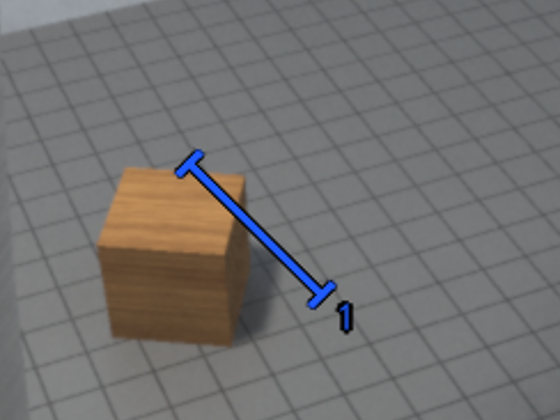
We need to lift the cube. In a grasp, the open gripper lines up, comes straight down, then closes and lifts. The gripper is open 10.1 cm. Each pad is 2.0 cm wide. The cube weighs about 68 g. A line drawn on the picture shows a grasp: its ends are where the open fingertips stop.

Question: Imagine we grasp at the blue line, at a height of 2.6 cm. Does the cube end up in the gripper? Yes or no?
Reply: No
